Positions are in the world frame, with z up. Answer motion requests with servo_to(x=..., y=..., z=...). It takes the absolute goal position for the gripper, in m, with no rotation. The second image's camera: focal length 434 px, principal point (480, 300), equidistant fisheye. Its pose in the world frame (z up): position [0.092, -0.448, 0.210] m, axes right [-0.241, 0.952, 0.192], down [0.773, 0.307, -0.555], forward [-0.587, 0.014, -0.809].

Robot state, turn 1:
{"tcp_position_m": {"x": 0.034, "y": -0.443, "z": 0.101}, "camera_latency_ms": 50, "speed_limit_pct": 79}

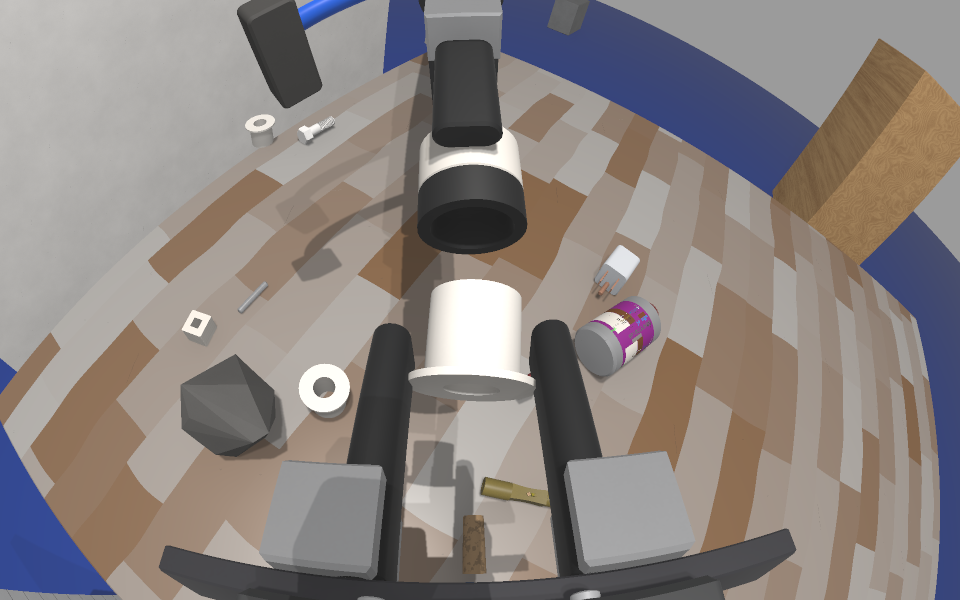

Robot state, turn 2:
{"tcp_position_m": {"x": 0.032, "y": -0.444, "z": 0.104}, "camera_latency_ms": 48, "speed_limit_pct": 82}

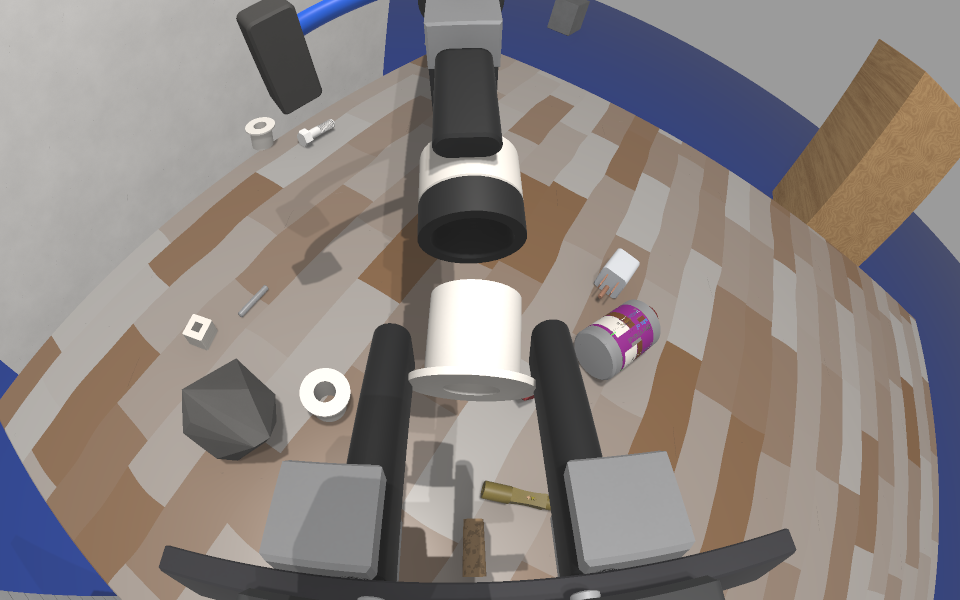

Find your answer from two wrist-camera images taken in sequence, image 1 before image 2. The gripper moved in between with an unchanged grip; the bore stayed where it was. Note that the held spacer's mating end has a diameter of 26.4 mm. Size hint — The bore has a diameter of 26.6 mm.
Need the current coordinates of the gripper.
{"x": 0.032, "y": -0.444, "z": 0.104}
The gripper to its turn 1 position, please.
servo_to(x=0.034, y=-0.443, z=0.101)
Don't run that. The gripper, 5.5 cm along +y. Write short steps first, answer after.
Now at {"x": 0.032, "y": -0.444, "z": 0.104}
Move by {"x": 0.000, "y": 0.055, "z": 0.000}
x: 0.032 + 0.000 = 0.032
y: -0.444 + 0.055 = -0.389
z: 0.104 + 0.000 = 0.104
Answer: servo_to(x=0.032, y=-0.389, z=0.104)
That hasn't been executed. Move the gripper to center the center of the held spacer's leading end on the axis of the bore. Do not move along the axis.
servo_to(x=0.031, y=-0.444, z=0.101)
